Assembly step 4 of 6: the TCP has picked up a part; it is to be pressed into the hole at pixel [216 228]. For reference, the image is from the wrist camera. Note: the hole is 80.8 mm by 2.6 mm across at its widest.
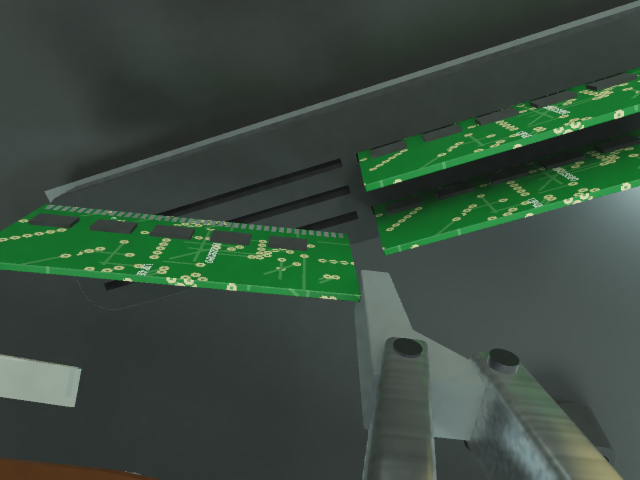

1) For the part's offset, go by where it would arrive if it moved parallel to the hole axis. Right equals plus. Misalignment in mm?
-1.9 mm
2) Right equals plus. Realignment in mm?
1.9 mm
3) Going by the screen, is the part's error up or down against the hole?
The error is up on the screen.
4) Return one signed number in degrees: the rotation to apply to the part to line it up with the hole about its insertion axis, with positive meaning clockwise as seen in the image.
-24
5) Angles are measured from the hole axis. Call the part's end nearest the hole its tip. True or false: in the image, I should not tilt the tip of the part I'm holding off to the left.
True
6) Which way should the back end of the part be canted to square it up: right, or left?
It should be canted left.
